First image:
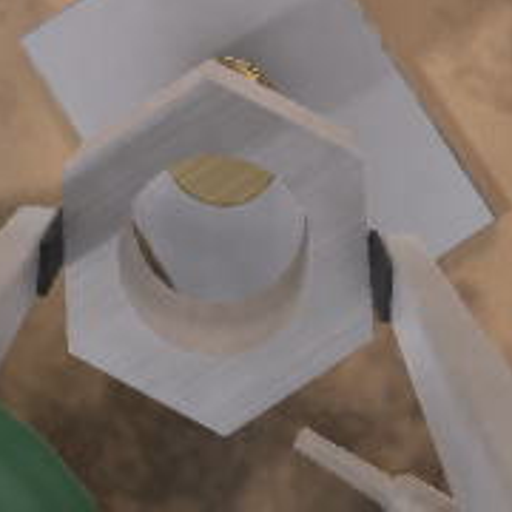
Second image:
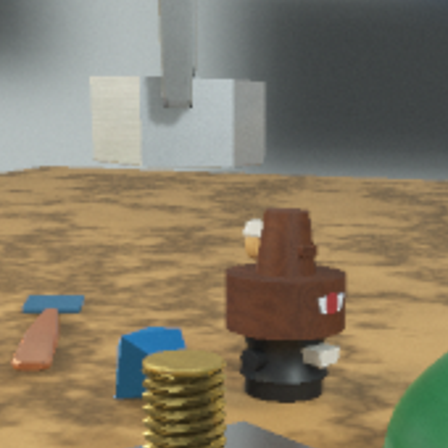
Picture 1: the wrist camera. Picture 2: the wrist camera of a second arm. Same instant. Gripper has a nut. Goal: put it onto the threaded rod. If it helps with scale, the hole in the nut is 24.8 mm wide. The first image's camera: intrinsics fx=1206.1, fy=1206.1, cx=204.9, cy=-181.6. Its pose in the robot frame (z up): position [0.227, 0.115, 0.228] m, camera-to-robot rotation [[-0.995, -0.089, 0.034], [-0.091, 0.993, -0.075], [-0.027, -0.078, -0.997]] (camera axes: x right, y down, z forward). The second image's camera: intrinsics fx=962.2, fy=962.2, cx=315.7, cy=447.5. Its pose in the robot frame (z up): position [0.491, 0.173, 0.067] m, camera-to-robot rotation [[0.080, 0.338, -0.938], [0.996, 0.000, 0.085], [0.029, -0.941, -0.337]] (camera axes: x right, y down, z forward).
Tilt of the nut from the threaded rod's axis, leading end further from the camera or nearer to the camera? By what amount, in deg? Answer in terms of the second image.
0°
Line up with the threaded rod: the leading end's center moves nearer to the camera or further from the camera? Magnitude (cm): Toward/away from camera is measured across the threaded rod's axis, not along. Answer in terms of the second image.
0.00 cm
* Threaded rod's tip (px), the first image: (222, 144)
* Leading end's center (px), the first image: (218, 214)
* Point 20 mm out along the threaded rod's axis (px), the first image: (221, 166)
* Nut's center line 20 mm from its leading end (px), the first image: (215, 254)
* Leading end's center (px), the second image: (180, 162)
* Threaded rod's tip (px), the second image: (184, 359)
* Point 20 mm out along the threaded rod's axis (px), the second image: (182, 288)
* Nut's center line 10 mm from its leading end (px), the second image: (179, 122)
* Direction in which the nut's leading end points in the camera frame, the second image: [-0.03, 0.94, 0.34]
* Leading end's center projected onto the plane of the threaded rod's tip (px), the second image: (184, 359)
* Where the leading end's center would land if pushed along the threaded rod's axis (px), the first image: (222, 144)
